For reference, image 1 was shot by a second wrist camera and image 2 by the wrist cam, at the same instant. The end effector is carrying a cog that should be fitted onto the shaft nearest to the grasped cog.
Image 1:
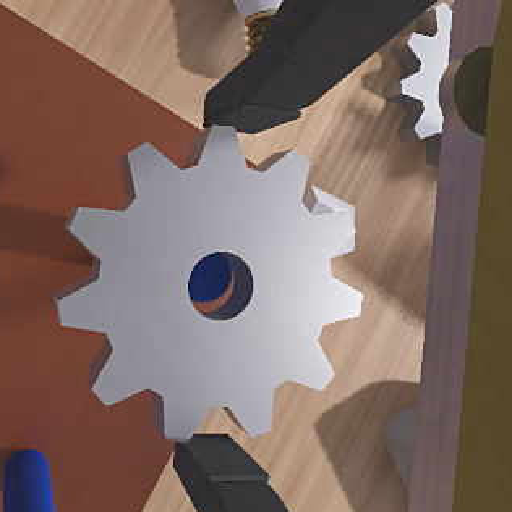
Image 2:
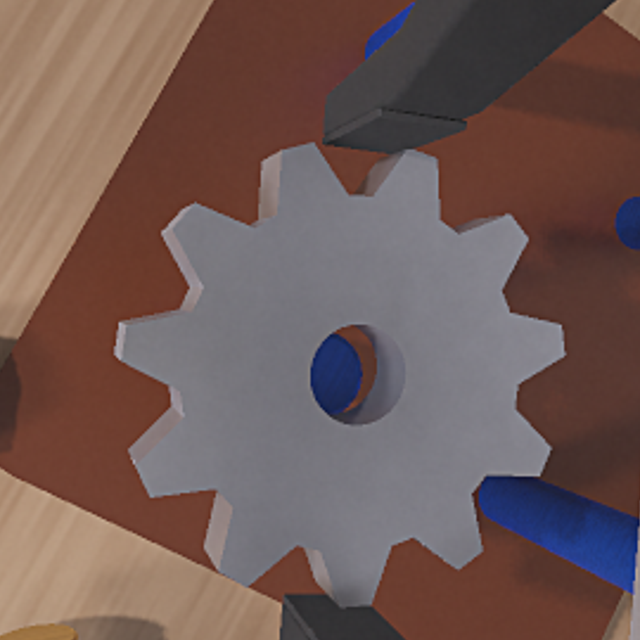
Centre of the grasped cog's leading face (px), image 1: [204, 280]
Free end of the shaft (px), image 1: [205, 273]
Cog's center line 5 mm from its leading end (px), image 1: [212, 283]
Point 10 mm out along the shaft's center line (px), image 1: [222, 278]
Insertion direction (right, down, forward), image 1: [-0.28, -0.03, 0.96]
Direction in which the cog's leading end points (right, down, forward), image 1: [-0.28, -0.03, 0.96]
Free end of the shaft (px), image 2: [322, 375]
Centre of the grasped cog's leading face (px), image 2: [333, 367]
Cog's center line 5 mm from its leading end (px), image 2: [345, 371]
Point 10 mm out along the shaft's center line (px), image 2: [347, 383]
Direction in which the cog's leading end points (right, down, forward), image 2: [-0.28, -0.03, 0.96]
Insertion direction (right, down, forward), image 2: [-0.28, -0.02, 0.96]
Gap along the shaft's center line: 2.0 mm
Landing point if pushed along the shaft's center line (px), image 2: [328, 365]
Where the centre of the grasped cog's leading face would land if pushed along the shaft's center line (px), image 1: [201, 279]
